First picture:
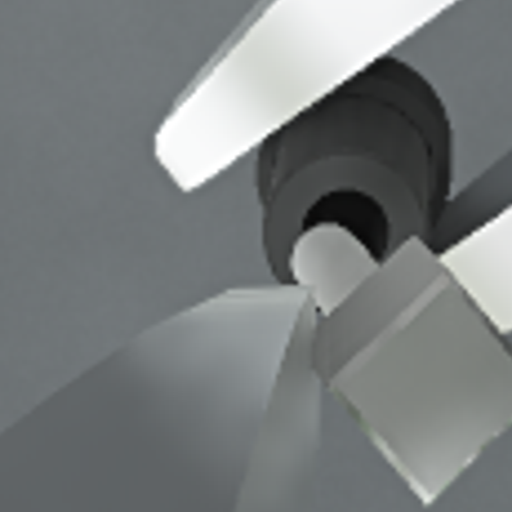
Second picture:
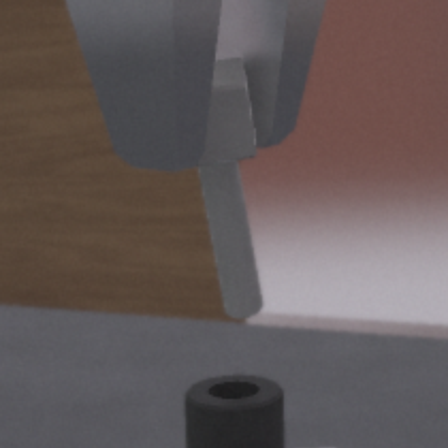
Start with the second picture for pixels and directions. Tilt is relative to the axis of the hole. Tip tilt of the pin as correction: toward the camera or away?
As correction, the tip should be tilted 14° toward the camera.
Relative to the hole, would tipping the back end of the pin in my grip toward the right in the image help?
Yes
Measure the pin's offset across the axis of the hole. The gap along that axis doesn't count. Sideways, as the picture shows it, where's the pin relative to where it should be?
Too far right
